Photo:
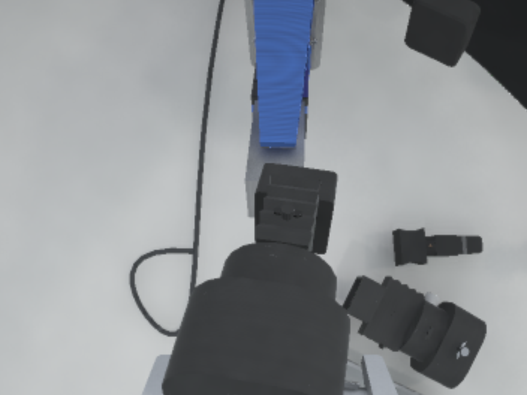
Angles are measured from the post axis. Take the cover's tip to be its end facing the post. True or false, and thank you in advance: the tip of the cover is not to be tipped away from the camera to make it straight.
True
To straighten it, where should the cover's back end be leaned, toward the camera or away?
It should be leaned away from the camera.
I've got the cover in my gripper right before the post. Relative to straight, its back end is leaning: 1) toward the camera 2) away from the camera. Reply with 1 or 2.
1
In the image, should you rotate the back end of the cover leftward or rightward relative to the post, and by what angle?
Rightward, 7.1°
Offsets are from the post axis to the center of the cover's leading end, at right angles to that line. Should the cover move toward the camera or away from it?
away
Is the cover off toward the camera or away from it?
toward
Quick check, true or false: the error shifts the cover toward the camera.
True
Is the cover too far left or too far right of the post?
right
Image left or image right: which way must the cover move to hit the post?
Image left
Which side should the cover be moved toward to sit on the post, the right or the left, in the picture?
left
